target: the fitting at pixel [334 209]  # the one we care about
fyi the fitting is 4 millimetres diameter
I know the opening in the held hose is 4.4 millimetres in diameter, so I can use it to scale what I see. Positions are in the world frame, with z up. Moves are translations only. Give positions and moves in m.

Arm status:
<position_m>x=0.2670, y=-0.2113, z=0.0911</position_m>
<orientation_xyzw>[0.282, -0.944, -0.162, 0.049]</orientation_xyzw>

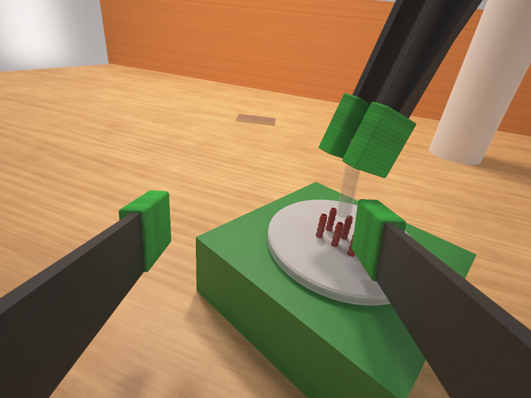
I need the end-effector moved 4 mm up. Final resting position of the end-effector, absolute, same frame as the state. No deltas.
x=0.2670, y=-0.2113, z=0.0951

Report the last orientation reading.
[0.282, -0.944, -0.162, 0.049]

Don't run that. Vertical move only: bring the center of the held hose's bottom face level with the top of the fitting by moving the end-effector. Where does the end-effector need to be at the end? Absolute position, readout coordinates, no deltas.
x=0.2670, y=-0.2113, z=0.0893
